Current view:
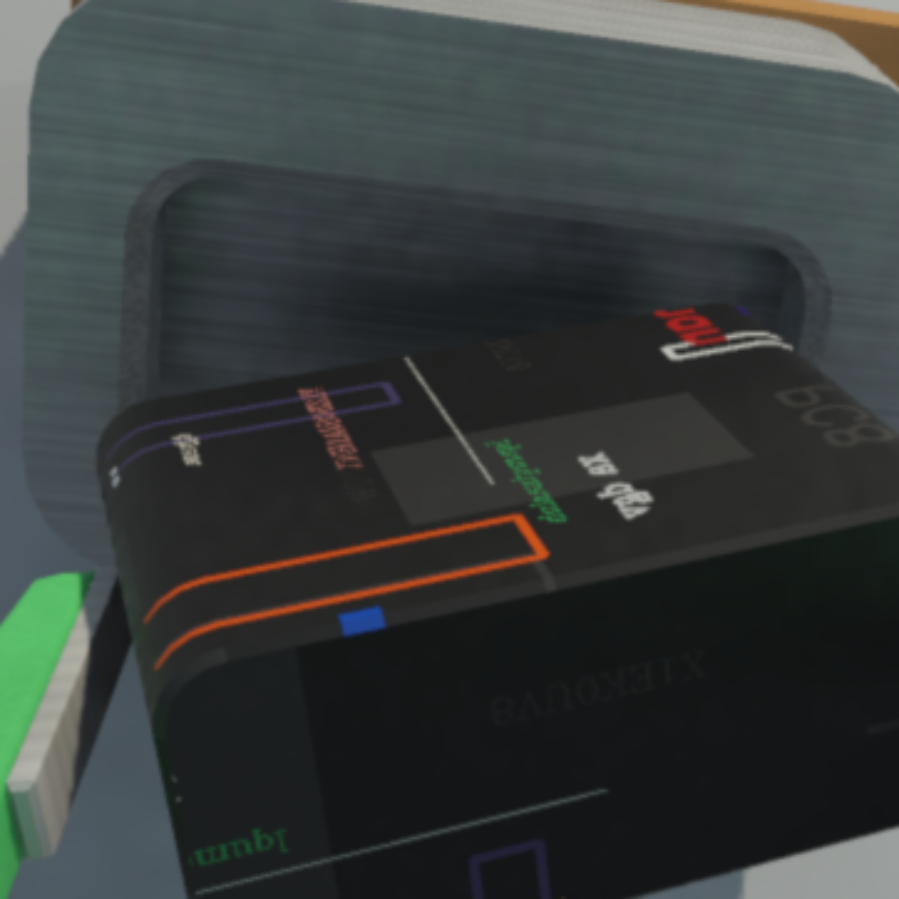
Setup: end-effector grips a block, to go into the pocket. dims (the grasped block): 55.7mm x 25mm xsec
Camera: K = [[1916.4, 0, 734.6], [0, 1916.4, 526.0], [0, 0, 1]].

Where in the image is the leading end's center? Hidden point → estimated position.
[457, 487]
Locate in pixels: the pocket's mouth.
[480, 362]
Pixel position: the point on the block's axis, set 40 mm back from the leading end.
[601, 711]
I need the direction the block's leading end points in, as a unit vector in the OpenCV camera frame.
[-0.36, -0.39, 0.85]
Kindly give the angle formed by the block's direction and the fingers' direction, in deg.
15°
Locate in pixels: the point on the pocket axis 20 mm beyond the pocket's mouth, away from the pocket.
[487, 446]
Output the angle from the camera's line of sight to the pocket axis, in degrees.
19°
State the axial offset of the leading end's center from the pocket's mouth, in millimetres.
13 mm
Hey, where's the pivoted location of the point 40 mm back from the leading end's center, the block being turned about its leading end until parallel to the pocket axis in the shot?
[466, 729]
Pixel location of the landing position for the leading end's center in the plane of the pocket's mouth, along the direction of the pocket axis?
[455, 432]
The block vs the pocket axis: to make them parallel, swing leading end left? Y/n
No
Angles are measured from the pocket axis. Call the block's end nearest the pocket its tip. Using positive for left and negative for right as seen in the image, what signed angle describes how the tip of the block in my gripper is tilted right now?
13°
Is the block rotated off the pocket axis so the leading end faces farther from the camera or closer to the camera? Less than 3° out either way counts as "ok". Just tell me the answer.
ok
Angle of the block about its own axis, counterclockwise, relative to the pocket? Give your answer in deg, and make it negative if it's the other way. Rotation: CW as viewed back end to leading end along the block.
13
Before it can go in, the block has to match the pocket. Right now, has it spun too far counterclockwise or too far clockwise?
counterclockwise
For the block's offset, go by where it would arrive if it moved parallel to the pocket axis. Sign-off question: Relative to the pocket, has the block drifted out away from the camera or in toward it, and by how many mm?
Out away from the camera, 7 mm
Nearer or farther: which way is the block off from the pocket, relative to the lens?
Farther
